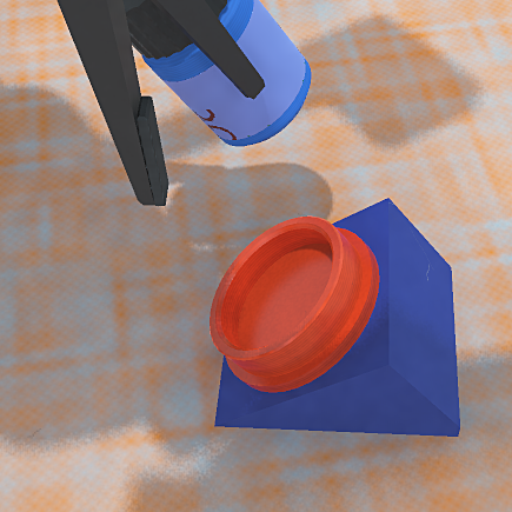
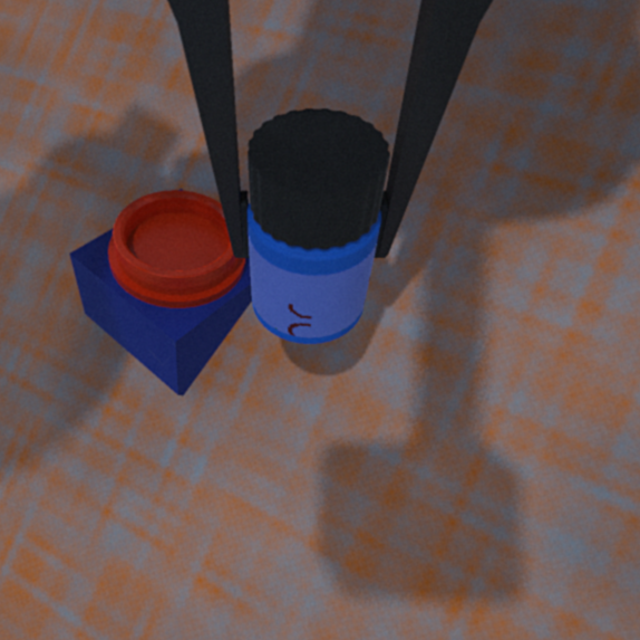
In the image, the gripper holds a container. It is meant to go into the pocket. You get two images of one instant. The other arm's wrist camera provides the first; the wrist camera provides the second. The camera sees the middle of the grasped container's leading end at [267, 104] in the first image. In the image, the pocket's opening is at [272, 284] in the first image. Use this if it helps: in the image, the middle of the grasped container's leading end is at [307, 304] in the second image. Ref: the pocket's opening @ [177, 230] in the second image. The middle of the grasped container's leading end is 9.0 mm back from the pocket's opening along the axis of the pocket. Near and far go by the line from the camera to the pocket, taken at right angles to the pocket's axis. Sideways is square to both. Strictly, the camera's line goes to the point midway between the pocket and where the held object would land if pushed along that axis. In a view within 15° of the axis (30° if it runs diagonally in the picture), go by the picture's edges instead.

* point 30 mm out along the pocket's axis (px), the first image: [167, 195]
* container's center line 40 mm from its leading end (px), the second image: [318, 154]
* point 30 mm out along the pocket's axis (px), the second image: [174, 131]
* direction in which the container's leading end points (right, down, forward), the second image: [0.00, 0.59, 0.81]
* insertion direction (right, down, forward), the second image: [-0.12, 0.58, 0.80]
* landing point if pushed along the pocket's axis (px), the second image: [301, 327]
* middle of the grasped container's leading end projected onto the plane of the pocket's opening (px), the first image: [292, 130]
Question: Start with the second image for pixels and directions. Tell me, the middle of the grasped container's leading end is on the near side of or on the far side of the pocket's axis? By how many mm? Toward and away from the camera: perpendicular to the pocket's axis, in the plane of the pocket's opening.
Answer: near side, 29.4 mm
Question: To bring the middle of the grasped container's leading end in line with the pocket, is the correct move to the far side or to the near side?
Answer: far side
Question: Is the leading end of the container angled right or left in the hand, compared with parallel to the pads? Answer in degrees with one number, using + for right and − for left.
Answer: 0
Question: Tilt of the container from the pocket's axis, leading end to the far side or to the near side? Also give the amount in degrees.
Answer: 0°
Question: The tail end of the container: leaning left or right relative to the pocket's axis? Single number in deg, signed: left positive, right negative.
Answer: 7
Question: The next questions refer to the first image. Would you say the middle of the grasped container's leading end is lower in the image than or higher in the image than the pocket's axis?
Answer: higher
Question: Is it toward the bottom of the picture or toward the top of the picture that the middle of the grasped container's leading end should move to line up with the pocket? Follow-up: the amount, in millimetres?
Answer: down, 26.5 mm
